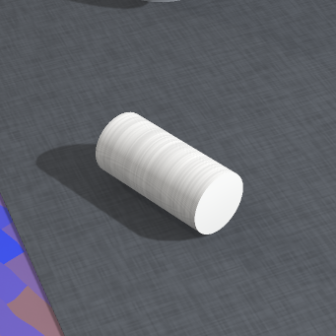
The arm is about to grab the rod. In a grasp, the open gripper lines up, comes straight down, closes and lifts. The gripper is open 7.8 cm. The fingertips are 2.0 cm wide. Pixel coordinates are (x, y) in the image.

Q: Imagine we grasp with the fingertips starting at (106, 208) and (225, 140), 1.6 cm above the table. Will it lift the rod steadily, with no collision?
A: Yes.
